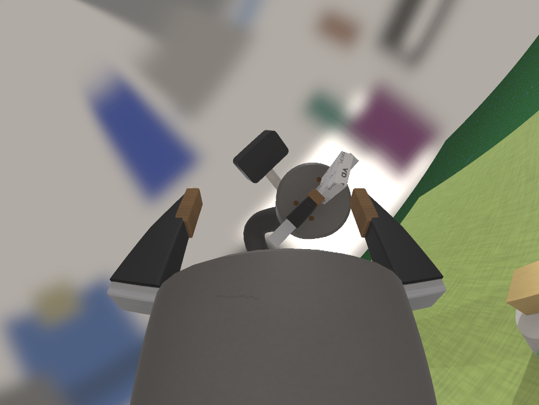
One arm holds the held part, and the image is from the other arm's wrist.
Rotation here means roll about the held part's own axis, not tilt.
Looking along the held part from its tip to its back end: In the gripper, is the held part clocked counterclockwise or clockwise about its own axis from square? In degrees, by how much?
26.7° counterclockwise
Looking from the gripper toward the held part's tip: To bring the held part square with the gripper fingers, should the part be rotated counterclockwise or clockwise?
counterclockwise
